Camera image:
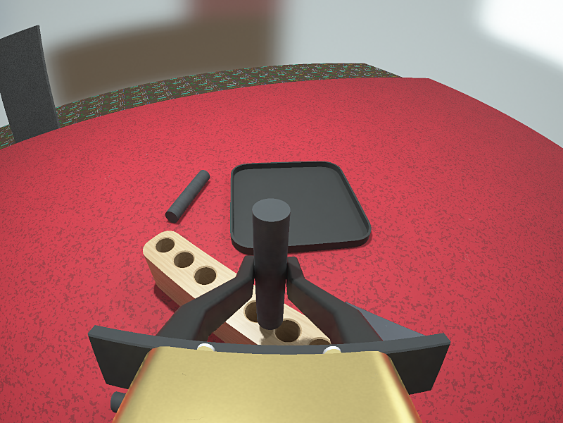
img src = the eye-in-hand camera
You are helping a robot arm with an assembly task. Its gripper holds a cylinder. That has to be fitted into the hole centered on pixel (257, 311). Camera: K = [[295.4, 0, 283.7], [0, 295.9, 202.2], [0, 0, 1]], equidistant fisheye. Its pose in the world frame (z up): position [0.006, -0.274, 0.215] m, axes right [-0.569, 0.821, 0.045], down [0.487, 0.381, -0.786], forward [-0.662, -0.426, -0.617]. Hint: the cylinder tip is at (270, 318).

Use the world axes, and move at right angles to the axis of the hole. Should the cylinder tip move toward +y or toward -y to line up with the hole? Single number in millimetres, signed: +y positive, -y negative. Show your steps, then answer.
Move to the right ≈ -8.2 mm, along [-0.62, 0.79, 0.00]
Move further from the camera ≈ 9.9 mm, along [-0.79, -0.62, 0.00]
y: -8.2 × 0.79 + 9.9 × -0.62 = -12.6 mm
Final answer: -12.6
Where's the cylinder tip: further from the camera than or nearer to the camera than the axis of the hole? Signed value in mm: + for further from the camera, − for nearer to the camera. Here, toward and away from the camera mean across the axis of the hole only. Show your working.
Leading end at (270, 318), hole at (257, 311)
Gap along the axis ≈ 6.5 mm
Pushed straight in, it lands at (269, 323)
Its miss has a component of 12.8 px nearer to the camera
Scale that way ≈ 1.29 px/mm
Offset = 12.8 / 1.29 = 9.9 mm
Final answer: -9.9
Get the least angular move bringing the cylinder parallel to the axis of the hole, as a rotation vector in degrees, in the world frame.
[-2, 2, 0]
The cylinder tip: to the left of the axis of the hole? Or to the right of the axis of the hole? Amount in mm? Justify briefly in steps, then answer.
Leading end at (270, 318), hole at (257, 311)
Gap along the axis ≈ 6.5 mm
Pushed straight in, it lands at (269, 323)
Its miss has a component of 12.5 px to the right
Scale that way ≈ 1.52 px/mm
Offset = 12.5 / 1.52 = 8.2 mm
Final answer: Right, 8.2 mm
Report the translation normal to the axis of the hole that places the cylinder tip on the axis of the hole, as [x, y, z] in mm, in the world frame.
[-2.7, -12.5, 0.0]
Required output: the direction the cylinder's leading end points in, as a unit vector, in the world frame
[0.03, 0.03, -1.00]
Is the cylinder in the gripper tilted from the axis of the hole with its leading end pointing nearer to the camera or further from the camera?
Nearer
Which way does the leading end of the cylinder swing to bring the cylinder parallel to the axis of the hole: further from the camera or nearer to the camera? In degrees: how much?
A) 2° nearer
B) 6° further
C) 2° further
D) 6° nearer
C
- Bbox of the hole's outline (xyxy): [244, 300, 269, 321]
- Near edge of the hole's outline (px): (257, 321)
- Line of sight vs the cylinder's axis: 32°
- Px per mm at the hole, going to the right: 1.5
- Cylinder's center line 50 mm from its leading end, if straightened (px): (270, 270)
